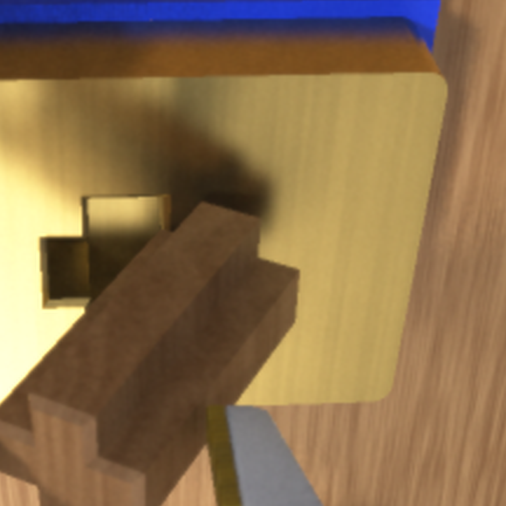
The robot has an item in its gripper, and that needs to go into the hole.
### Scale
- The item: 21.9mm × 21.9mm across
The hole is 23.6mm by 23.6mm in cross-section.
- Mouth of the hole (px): (126, 271)
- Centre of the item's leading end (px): (231, 270)
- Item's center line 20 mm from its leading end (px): (168, 348)
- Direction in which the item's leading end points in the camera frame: [0.47, -0.64, 0.61]
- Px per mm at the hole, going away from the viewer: 5.7
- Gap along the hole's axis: 5 mm
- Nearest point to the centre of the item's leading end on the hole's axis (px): (128, 292)
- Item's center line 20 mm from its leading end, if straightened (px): (249, 354)
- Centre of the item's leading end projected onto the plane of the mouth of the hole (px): (227, 250)

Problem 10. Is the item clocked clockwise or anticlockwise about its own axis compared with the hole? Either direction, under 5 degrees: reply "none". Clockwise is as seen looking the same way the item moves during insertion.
none

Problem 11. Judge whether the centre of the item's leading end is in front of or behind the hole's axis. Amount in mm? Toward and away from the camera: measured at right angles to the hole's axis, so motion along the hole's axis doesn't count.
1 mm in front

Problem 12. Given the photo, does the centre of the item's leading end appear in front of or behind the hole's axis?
In front

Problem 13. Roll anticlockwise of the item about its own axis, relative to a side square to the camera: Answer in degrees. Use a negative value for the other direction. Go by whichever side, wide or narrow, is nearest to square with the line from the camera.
30

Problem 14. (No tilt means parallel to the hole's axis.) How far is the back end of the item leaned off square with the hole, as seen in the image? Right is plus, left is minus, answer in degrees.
-32°

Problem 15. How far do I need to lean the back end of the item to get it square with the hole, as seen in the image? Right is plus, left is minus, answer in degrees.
32°
